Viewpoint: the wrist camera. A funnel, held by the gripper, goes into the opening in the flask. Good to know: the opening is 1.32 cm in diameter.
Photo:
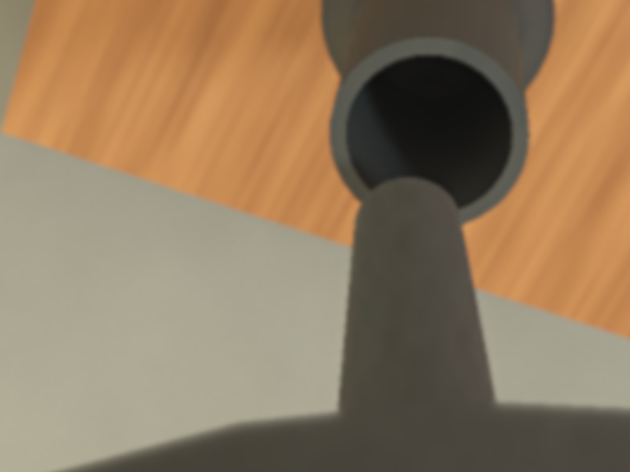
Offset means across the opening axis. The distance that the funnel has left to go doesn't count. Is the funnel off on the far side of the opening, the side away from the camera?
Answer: Yes
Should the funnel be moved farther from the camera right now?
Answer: No
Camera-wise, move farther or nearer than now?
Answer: Nearer
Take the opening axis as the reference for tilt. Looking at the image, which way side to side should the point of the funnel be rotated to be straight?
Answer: Right
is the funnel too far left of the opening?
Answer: yes
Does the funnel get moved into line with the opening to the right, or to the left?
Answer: right
